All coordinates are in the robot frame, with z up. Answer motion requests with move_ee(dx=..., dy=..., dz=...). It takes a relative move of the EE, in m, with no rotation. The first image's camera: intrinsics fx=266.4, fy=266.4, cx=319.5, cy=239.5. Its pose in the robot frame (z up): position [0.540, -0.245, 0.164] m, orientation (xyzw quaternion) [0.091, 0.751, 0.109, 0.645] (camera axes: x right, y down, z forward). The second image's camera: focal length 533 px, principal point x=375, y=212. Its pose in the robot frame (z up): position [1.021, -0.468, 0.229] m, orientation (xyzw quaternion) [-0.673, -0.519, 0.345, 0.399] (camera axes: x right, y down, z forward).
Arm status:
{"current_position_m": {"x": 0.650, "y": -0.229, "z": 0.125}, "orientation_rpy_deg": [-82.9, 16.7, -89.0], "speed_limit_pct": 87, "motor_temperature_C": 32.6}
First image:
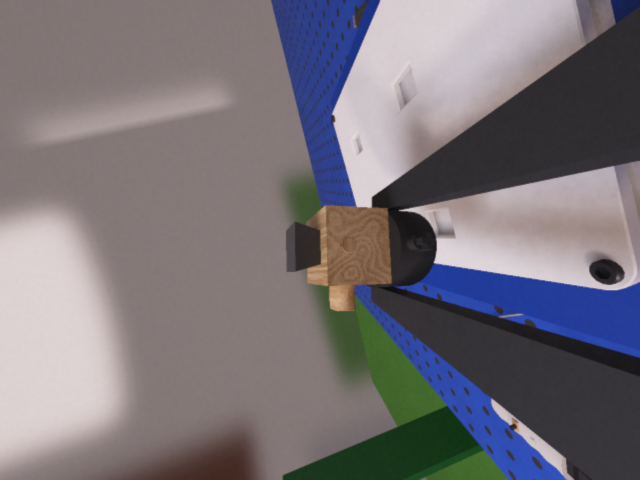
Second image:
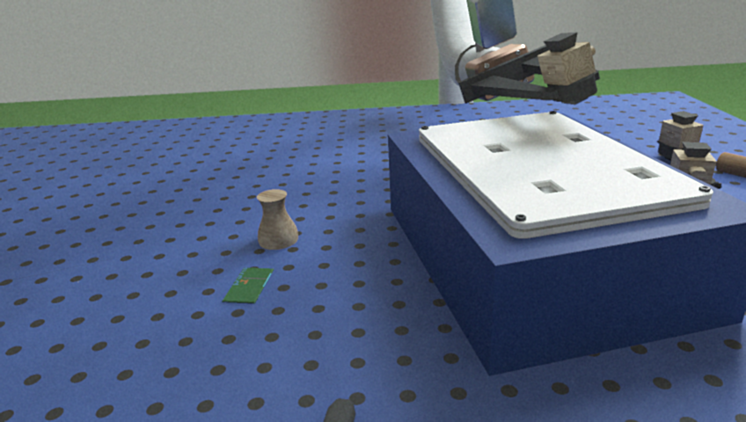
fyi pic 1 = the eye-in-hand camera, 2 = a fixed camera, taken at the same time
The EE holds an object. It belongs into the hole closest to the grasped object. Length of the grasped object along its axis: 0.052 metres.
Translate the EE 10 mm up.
move_ee(dx=0.000, dy=0.000, dz=0.010)
